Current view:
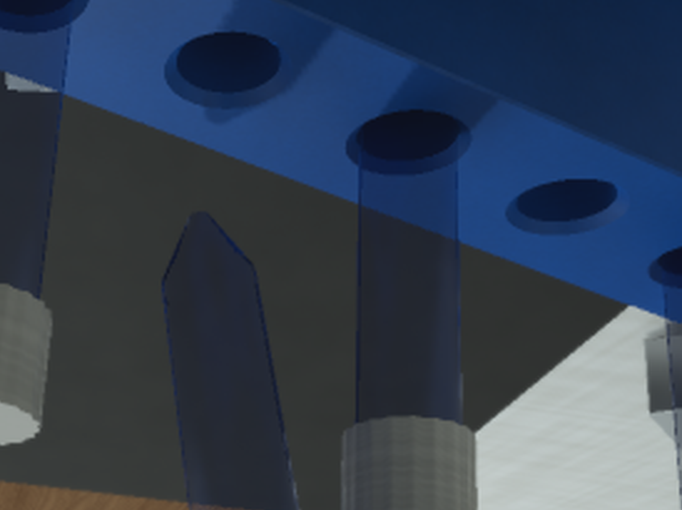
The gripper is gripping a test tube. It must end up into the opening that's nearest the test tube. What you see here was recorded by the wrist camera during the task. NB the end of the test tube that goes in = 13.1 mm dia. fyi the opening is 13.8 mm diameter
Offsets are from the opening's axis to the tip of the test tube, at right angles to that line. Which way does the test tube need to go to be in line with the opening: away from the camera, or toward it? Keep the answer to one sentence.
It needs to go toward the camera.

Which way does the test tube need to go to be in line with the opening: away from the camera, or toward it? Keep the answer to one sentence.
It needs to go toward the camera.

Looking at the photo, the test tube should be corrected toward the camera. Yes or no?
Yes

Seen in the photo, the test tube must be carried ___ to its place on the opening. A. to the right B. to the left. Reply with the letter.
A

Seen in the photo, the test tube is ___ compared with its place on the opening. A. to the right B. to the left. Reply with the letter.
B

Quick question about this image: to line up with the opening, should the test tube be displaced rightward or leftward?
It should be displaced rightward.

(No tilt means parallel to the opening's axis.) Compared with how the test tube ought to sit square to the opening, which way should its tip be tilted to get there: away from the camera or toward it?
Toward it

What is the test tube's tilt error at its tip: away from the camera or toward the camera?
The tip is off by 14° away from the camera.

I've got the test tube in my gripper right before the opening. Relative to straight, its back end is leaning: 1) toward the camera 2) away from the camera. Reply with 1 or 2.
1

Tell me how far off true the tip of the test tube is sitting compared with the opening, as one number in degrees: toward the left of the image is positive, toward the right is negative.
9°

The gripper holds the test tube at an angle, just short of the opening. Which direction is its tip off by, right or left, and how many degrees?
Left, 9 degrees

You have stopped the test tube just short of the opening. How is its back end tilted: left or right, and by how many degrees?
Right, 9°
